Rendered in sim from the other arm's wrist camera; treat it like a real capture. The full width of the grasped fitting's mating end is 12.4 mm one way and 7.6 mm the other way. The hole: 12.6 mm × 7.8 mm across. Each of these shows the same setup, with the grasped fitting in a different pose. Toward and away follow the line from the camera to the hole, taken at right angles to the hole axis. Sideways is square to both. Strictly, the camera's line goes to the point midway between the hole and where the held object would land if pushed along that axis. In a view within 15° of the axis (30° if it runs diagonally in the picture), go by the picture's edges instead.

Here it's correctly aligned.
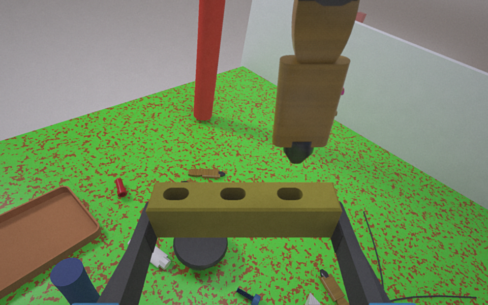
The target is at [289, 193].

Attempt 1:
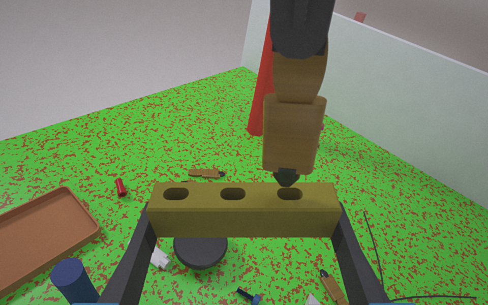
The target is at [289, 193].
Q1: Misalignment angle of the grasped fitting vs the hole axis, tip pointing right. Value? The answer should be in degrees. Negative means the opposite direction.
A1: 2
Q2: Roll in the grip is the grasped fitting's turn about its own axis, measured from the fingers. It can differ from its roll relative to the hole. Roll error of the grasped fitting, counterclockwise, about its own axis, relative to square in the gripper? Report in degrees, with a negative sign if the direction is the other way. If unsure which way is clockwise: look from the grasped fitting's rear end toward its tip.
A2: 7
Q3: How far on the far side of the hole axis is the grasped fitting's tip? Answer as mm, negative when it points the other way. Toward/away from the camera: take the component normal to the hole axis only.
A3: -1.4
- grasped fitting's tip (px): [285, 184]
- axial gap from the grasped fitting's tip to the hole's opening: 7.5 mm

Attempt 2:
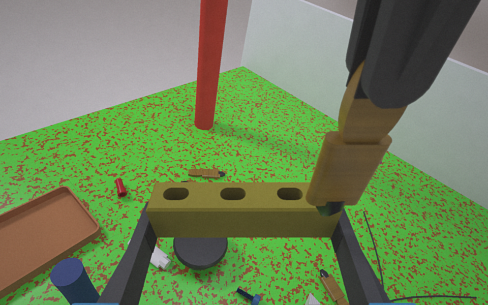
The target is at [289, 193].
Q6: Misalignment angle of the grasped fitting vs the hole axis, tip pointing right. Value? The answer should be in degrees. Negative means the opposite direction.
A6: -2
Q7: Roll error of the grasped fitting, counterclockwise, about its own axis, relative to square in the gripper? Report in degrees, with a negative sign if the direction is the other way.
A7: 0
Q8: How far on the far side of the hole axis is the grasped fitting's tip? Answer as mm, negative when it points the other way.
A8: -6.3
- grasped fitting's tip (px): [325, 213]
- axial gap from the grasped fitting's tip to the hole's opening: 1.6 mm

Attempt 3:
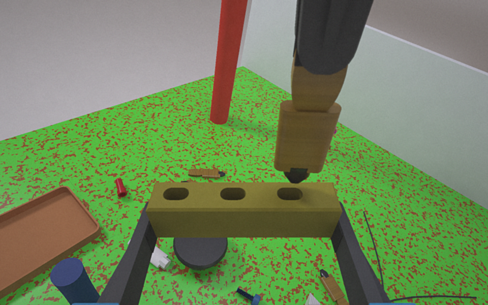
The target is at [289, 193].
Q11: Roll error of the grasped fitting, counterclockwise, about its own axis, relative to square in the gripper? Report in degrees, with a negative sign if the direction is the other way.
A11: 0
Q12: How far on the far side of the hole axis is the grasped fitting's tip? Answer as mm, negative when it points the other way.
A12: 4.9
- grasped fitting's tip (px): [294, 180]
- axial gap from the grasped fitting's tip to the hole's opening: 4.3 mm

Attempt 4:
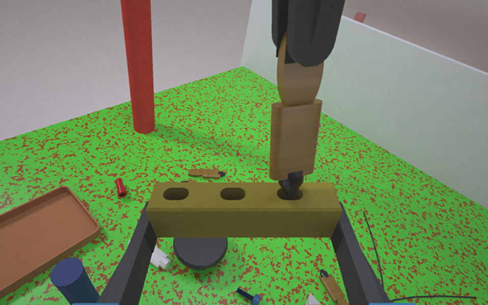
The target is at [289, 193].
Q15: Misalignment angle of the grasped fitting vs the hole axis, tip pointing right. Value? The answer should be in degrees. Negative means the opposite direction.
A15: 5
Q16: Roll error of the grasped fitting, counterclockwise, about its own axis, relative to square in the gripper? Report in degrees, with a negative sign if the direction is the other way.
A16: 0
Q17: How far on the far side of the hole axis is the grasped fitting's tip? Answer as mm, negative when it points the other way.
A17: 0.0
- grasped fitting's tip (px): [289, 192]
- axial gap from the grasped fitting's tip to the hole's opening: 0.8 mm

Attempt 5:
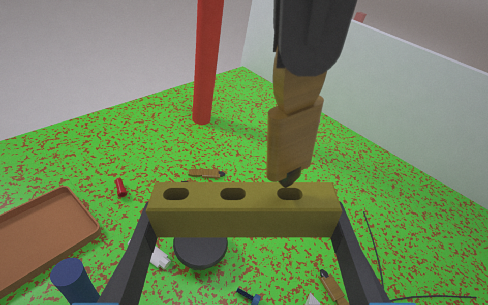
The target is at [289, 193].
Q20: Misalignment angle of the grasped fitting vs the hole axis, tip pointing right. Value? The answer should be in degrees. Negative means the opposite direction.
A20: 2
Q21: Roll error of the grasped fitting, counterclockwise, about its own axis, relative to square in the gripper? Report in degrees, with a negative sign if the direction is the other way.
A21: 28
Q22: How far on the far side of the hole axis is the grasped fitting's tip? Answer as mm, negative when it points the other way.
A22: 0.1
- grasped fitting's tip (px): [287, 183]
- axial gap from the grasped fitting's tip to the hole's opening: 6.6 mm

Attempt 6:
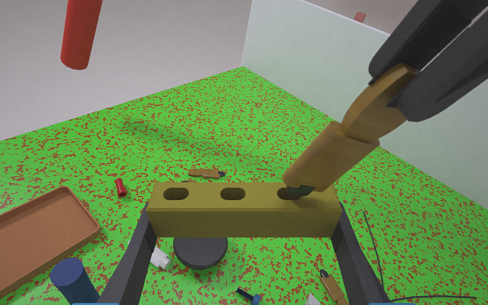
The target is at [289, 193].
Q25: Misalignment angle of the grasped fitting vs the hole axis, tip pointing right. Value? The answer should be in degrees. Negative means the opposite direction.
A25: -24
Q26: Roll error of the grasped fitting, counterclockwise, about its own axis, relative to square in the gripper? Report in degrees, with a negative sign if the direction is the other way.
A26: -16
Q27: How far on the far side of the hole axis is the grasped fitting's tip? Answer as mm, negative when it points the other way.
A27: -2.1
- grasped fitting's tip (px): [291, 194]
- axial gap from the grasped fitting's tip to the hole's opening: 2.2 mm

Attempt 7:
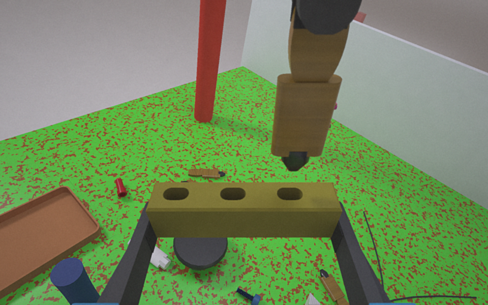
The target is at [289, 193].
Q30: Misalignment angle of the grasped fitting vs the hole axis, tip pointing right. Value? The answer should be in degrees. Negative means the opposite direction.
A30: 0
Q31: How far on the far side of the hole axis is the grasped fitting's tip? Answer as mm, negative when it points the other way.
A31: 2.9
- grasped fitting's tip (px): [293, 168]
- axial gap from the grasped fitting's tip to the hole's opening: 14.3 mm
